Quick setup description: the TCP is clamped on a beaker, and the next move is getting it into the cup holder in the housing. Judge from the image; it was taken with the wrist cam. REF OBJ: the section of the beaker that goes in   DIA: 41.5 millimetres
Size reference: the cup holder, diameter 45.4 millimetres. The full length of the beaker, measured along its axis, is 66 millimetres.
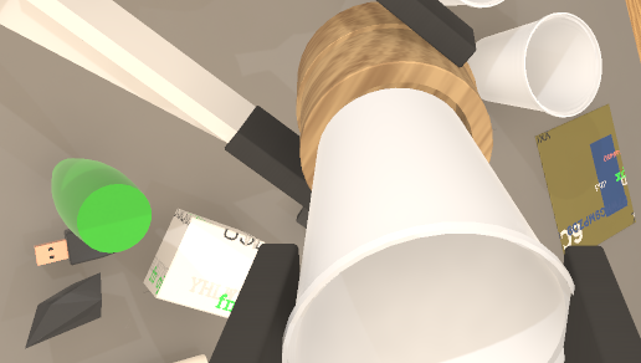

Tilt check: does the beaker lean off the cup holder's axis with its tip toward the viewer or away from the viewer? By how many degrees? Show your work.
If it were straight, the beaker would be seen about 31° from end-on
It's seen about 35° from end-on
Its tail end leans 35 - 31 = 4° away from the viewer, so its tip points toward the viewer
Answer: Toward, 4°
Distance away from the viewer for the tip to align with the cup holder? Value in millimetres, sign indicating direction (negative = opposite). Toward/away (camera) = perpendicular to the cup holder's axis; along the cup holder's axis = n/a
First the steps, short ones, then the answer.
Tip at (393, 153), cup holder at (398, 151)
Gap along the axis ≈ 14.7 mm
Pushed straight in, it lands at (388, 128)
Its miss has a component of 24.6 px toward the viewer
Scale that way ≈ 2.92 px/mm
Offset = 24.6 / 2.92 = 8.4 mm
Answer: +8.4
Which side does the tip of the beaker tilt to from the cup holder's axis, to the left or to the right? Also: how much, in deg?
0°
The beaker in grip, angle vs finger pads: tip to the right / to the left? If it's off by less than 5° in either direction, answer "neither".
Left
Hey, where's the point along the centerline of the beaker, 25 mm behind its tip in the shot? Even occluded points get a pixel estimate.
(406, 211)
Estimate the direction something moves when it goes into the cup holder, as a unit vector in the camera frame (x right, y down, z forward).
[-0.17, -0.40, 0.90]
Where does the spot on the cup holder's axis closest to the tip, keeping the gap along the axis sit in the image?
(405, 177)
